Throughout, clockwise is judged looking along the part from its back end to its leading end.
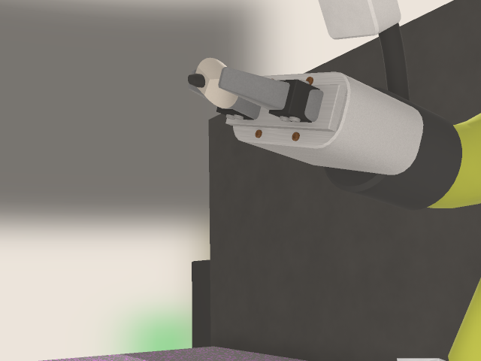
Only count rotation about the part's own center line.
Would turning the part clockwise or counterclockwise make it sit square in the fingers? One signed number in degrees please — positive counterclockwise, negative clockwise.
-29

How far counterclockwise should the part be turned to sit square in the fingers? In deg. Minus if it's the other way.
-29
